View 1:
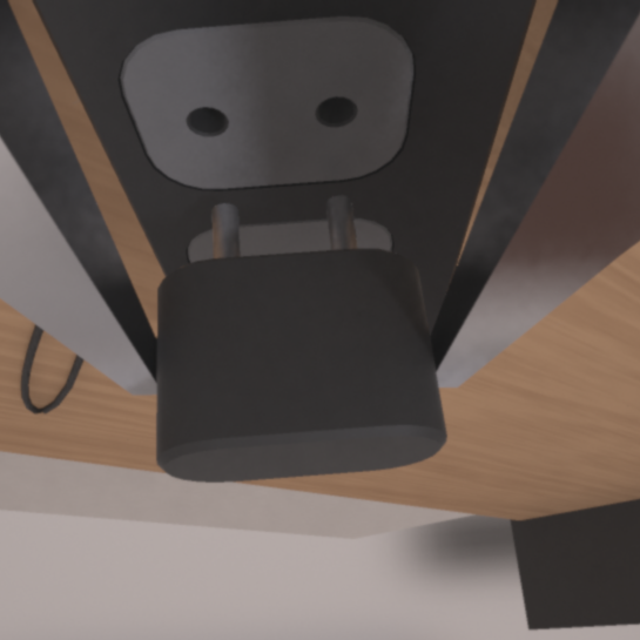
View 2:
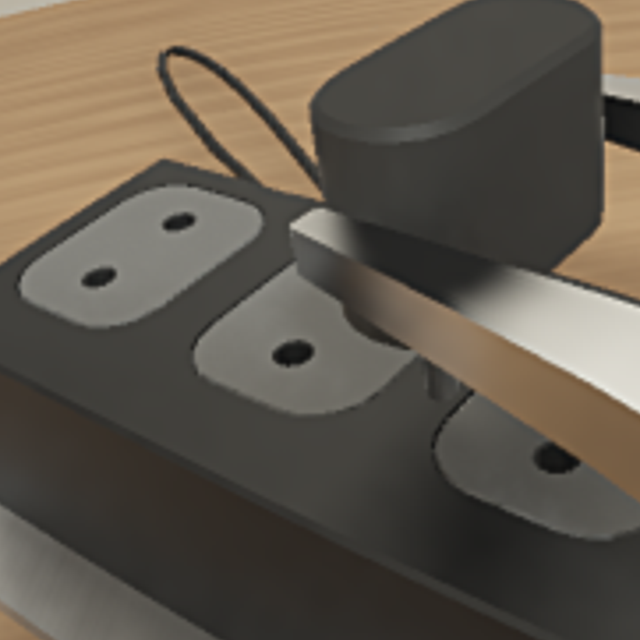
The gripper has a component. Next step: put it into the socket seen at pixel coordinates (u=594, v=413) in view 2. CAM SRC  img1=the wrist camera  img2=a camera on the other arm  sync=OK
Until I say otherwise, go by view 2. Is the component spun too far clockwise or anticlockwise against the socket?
clockwise
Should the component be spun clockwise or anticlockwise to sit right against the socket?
anticlockwise
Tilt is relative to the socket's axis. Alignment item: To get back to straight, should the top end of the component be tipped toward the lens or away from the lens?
The top end should be tipped 2° away from the lens.
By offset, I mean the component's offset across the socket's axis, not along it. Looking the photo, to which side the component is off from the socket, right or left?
Left
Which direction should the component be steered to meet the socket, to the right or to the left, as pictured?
It should be steered to the right.
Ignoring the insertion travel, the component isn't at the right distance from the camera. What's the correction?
Bring it closer to the camera.
